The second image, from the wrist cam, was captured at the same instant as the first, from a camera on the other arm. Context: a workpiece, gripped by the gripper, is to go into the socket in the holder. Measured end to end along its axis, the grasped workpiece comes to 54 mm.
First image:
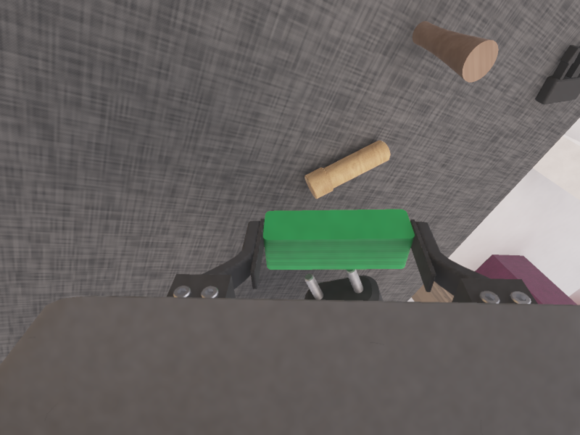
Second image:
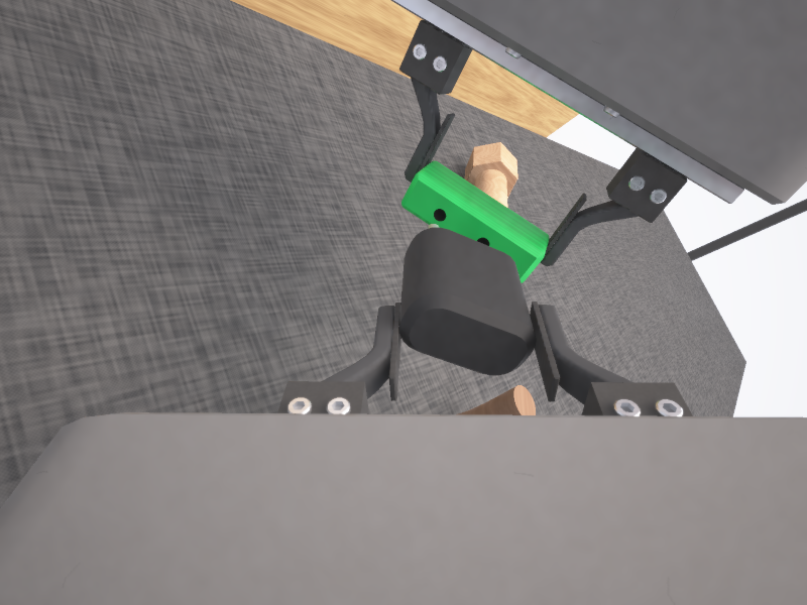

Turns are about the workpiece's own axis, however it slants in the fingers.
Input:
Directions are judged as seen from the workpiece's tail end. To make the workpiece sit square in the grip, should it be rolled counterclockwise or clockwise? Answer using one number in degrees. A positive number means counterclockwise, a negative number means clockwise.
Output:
+26

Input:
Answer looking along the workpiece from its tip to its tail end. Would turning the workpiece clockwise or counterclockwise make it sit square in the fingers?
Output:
clockwise
